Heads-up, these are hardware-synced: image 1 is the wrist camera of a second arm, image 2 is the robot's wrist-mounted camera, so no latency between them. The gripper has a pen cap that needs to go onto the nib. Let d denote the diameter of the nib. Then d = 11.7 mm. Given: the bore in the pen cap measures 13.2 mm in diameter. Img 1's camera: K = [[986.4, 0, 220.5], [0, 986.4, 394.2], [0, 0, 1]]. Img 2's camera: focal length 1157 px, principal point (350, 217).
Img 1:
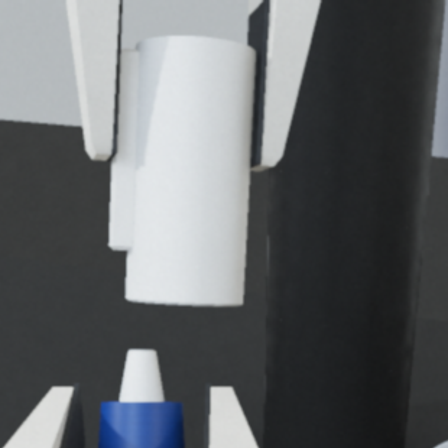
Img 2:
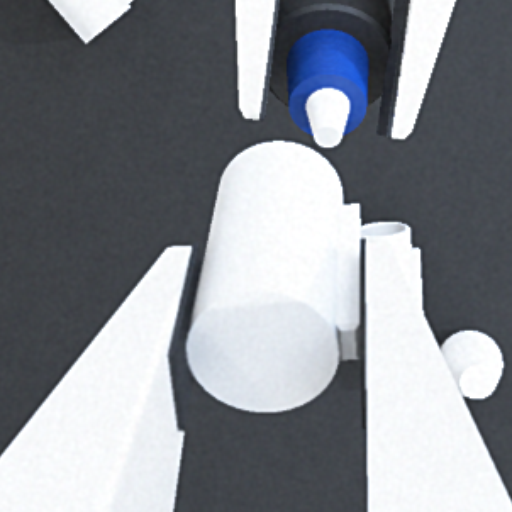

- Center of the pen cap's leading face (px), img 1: (184, 302)
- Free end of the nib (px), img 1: (142, 351)
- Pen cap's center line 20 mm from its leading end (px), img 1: (191, 151)
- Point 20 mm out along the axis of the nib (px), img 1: (142, 198)
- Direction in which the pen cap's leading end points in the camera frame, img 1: [-0.05, 0.99, 0.13]
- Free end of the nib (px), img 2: (327, 136)
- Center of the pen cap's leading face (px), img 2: (280, 195)
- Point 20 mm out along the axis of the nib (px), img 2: (327, 240)
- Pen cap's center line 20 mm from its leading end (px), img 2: (270, 283)
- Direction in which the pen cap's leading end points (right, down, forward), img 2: [0.00, -0.51, 0.86]
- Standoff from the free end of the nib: 7 mm
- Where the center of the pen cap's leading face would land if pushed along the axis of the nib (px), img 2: (282, 161)
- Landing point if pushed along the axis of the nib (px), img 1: (184, 354)

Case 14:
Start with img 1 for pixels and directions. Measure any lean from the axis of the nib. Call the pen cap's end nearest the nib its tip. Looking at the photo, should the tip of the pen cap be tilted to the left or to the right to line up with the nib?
To the right.

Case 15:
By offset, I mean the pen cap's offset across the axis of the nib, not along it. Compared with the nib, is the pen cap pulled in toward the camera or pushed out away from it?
Pushed out

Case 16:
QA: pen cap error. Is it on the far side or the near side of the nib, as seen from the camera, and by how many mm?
Far side, 5 mm

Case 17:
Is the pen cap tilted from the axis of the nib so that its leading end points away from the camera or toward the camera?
Away

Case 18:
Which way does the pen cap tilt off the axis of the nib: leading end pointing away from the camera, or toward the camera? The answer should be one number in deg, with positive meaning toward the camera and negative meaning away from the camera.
-10.0

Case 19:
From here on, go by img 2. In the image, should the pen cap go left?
No

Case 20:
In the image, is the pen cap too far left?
Yes

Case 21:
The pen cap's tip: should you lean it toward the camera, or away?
toward
